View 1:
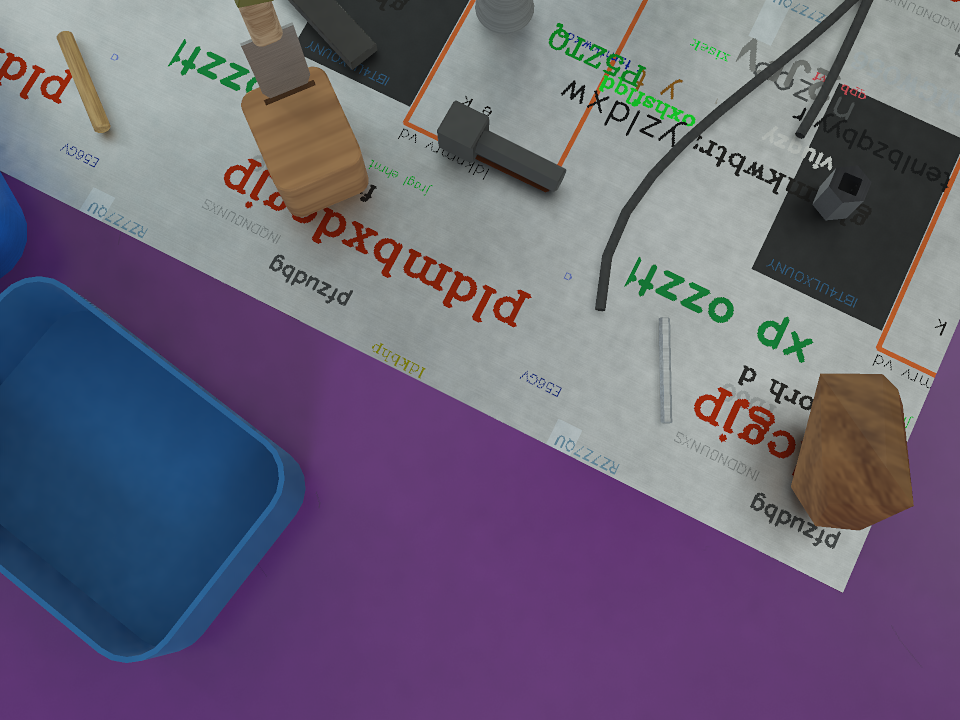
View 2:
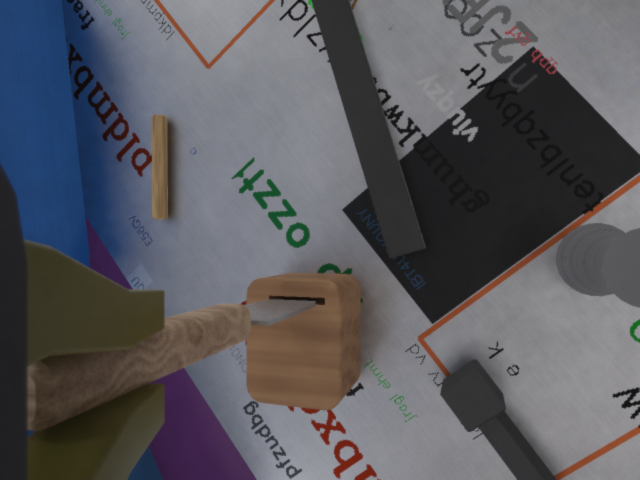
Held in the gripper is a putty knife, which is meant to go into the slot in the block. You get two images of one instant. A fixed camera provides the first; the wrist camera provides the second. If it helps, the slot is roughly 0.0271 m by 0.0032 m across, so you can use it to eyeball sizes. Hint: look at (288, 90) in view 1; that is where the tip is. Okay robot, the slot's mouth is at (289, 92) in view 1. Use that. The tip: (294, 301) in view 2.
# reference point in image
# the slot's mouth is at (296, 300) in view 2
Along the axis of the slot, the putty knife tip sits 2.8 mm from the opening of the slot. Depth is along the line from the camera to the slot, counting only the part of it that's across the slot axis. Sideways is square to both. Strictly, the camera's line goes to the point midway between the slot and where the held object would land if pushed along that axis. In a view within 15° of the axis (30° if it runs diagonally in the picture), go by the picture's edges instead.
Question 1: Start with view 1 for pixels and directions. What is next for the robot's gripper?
It's lined up and straight, so guide it straight in.

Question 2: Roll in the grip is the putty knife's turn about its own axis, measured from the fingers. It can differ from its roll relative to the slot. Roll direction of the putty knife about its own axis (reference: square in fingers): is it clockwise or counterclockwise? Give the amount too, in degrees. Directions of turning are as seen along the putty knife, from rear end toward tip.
0 deg

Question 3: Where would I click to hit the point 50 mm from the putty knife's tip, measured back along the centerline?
(269, 40)

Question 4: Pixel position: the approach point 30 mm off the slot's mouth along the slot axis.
(278, 64)

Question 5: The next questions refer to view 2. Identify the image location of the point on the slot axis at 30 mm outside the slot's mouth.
(269, 309)

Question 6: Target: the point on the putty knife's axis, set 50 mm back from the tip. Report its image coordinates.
(241, 318)

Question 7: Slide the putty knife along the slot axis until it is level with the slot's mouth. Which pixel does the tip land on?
(296, 300)

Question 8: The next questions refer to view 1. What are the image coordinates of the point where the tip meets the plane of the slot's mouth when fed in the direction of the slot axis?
(289, 92)
